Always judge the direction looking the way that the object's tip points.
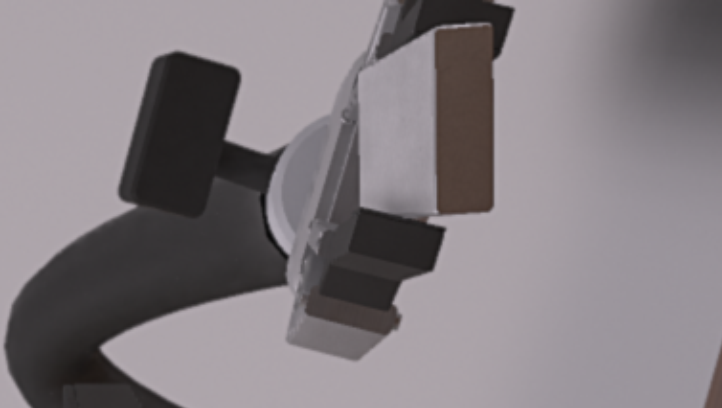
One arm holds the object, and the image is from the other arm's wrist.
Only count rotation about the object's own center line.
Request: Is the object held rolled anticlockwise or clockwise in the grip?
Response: clockwise
